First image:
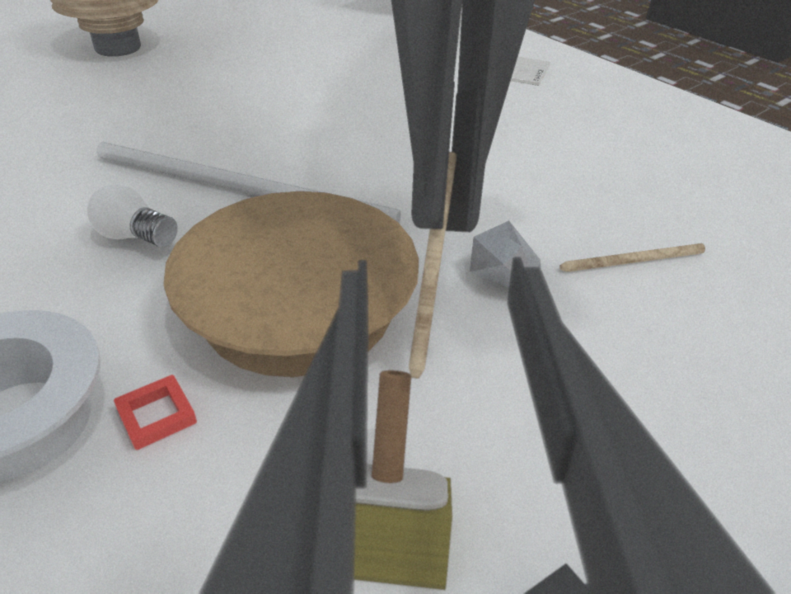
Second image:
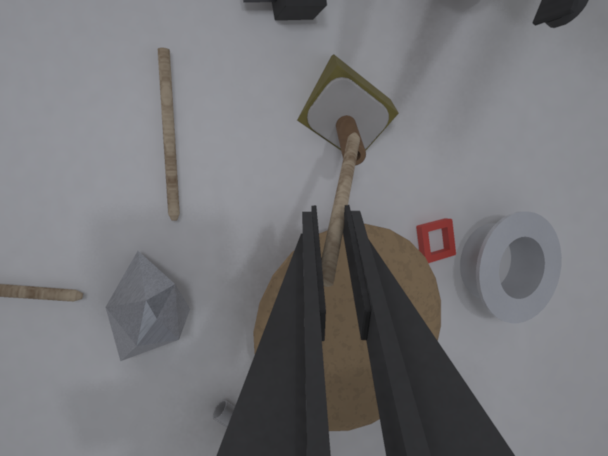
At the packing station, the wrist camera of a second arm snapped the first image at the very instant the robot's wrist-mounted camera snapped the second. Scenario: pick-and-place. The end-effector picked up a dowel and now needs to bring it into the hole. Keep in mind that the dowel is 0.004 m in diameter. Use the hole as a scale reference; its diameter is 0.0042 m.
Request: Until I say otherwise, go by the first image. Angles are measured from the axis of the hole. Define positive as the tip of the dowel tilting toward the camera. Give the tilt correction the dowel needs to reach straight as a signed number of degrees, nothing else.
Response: -17
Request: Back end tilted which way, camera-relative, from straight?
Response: Away from the camera.
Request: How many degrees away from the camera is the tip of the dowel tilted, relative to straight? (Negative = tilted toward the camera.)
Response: -17°
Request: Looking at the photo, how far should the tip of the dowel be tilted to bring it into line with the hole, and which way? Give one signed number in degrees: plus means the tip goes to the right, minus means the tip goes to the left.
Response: 4°
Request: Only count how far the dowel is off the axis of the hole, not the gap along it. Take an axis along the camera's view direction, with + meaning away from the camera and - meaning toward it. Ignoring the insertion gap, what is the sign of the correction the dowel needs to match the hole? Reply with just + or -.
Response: +
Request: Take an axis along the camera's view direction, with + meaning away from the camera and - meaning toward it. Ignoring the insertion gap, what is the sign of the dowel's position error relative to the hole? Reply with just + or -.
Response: -
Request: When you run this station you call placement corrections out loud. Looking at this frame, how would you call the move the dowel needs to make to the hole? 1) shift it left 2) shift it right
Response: 1
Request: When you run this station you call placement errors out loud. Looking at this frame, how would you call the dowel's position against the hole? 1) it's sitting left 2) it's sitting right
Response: 2
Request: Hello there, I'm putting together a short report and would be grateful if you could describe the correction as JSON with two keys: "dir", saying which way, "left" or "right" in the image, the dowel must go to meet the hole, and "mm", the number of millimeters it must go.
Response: {"dir": "left", "mm": 5}
